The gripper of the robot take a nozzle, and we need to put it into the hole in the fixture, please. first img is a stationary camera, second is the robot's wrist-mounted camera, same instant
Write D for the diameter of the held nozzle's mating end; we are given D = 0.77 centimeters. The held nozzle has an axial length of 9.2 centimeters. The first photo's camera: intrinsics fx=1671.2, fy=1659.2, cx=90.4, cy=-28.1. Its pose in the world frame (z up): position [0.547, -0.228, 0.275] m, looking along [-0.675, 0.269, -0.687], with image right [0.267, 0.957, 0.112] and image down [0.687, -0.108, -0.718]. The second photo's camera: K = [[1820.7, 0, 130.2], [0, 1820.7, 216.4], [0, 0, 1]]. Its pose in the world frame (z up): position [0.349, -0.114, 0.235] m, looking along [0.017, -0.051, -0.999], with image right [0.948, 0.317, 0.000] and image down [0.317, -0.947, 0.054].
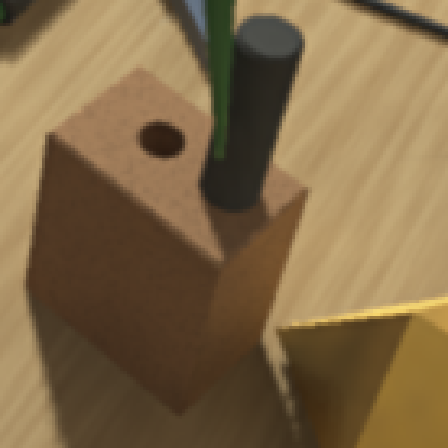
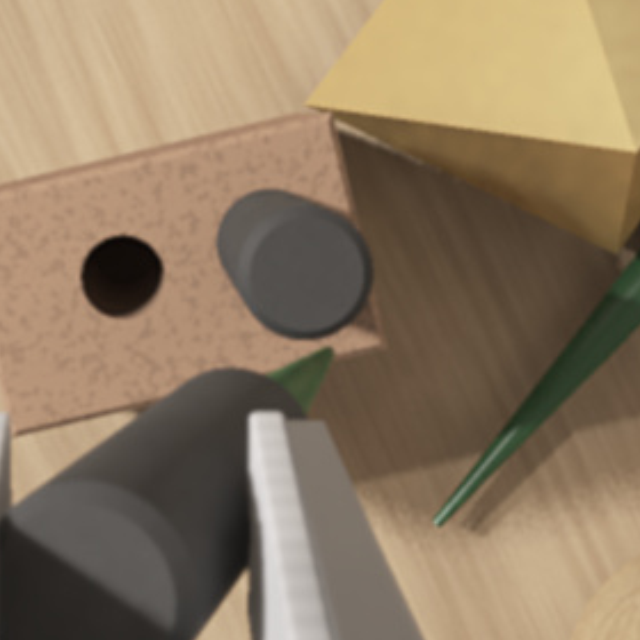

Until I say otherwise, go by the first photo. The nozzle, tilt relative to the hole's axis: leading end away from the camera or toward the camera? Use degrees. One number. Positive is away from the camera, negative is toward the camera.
-9

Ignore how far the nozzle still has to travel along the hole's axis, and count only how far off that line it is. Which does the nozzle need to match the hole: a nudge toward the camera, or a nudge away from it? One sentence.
It needs a nudge away from the camera.

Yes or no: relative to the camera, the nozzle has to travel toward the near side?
No

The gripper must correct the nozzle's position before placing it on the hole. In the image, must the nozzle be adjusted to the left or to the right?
To the left

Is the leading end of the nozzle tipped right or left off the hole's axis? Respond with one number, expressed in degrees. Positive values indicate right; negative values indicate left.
11

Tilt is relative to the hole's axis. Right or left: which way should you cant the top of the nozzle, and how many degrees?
Right, 11 degrees
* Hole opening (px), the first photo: [161, 140]
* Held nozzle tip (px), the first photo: [219, 157]
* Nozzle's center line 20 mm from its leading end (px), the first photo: [219, 65]
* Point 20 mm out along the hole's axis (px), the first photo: [176, 70]
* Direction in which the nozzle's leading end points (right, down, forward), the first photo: [0.04, 0.84, 0.54]
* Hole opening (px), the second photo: [122, 277]
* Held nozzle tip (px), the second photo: [327, 353]
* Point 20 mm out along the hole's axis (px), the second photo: [121, 294]
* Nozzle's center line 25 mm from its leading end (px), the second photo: [288, 392]
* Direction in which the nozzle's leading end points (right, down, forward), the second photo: [0.25, -0.07, 0.97]
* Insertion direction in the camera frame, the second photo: [0.00, -0.05, 1.00]
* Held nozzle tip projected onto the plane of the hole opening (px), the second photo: [308, 330]
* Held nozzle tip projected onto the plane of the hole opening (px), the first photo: [201, 227]

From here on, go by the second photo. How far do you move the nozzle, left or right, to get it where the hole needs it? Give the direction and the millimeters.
21.0 mm left
